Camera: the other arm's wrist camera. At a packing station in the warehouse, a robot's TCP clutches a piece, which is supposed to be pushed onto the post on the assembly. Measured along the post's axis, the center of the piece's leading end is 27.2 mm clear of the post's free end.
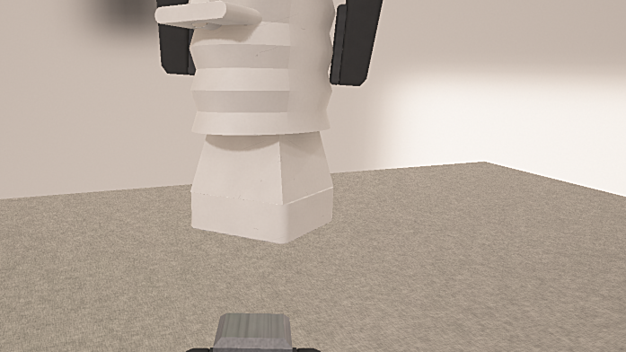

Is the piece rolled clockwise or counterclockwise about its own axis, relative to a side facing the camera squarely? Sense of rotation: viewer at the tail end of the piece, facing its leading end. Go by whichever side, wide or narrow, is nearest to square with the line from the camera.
clockwise
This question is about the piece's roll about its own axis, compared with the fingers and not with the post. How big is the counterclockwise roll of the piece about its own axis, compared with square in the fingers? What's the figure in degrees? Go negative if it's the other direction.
-31
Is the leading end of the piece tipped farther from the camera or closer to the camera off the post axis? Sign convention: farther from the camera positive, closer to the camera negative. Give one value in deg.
2
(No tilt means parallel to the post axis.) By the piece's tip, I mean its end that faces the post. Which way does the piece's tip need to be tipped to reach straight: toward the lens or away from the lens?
Toward the lens, by 2°.
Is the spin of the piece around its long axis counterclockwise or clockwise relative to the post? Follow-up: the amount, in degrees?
clockwise, 31 degrees
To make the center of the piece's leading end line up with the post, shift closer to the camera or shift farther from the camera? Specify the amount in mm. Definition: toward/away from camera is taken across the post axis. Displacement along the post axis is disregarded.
closer, 3.2 mm
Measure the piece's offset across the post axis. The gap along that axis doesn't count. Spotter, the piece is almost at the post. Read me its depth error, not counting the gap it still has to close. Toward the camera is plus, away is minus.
-3.2 mm
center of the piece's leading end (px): (263, 224)
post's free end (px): (253, 324)
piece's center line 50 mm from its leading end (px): (265, 22)
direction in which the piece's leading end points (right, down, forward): [0.00, 0.97, 0.25]
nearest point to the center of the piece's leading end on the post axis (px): (254, 226)
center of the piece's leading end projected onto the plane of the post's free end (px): (262, 320)
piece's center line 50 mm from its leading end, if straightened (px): (265, 23)
